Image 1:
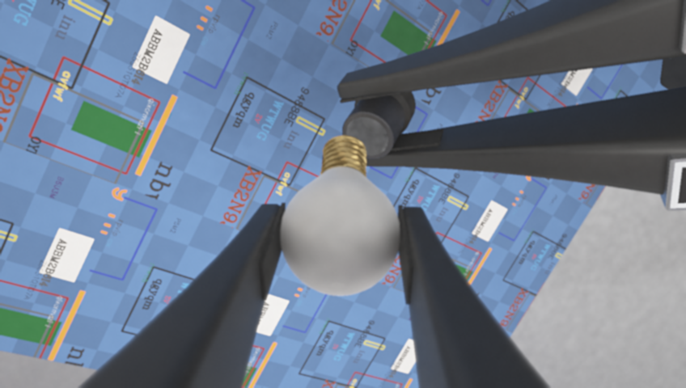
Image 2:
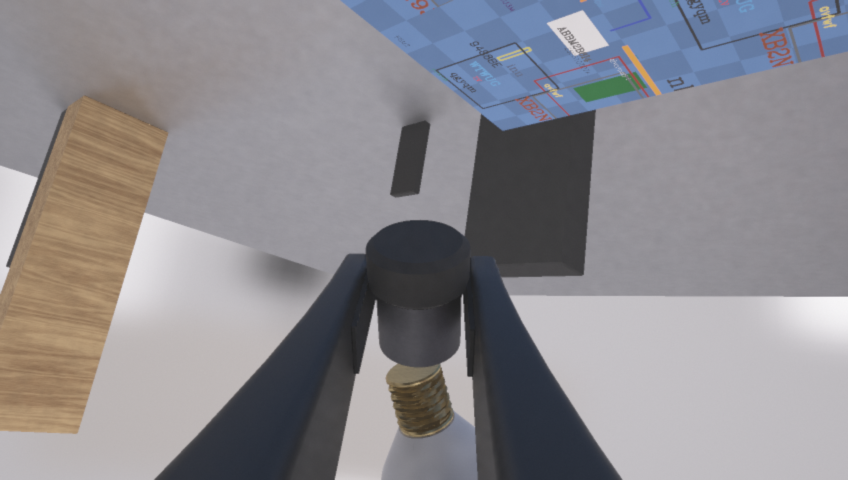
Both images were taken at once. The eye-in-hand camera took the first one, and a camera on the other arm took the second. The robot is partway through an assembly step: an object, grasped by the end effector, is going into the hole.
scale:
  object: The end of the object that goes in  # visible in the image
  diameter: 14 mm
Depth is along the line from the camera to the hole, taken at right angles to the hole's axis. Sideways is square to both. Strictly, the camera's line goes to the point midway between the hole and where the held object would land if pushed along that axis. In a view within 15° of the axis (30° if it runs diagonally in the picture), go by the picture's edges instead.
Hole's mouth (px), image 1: (366, 136)
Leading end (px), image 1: (344, 150)
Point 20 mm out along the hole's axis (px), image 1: (345, 171)
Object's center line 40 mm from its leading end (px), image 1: (339, 258)
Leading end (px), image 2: (412, 369)
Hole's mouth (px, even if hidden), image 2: (419, 340)
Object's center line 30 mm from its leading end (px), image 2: (442, 477)
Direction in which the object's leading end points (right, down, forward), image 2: [-0.24, -0.95, -0.21]
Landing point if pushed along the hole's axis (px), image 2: (411, 331)
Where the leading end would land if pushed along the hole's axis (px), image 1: (356, 132)
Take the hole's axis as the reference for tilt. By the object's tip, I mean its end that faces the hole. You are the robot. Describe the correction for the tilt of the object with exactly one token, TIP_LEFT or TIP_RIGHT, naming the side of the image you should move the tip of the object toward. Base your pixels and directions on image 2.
TIP_RIGHT
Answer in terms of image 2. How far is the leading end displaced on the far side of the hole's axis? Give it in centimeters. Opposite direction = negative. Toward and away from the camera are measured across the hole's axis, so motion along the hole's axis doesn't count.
0.33
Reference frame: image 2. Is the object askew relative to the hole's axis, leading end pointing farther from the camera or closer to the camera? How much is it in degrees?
Farther, 16.2°
